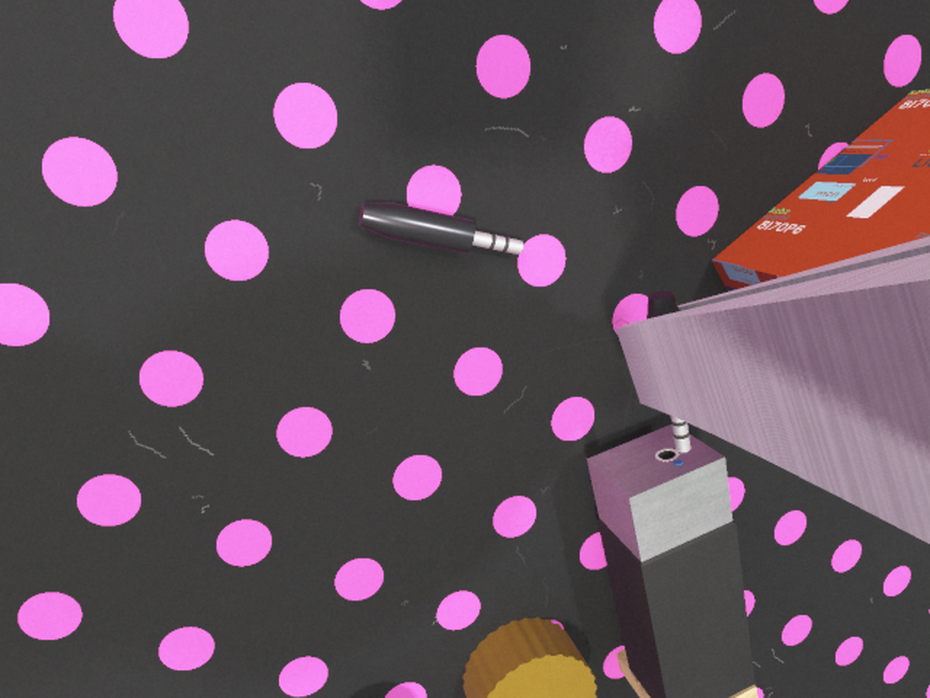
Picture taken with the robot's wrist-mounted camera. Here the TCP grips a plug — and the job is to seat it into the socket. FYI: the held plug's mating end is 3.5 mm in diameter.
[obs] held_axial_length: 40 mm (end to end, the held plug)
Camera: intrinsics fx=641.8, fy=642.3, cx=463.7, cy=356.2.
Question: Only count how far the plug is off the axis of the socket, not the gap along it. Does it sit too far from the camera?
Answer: No.
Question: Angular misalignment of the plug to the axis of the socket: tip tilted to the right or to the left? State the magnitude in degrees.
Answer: 0.0°
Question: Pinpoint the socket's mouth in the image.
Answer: [666, 455]
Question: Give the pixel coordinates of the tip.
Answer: [683, 450]
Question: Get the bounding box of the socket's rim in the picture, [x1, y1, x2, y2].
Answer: [658, 450, 675, 459]
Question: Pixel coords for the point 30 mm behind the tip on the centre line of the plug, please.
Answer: [666, 336]
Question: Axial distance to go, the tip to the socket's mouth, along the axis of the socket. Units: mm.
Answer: 8.2 mm
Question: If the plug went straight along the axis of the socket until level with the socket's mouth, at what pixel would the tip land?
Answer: [687, 478]
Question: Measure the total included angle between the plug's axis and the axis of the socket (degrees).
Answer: 0.0°
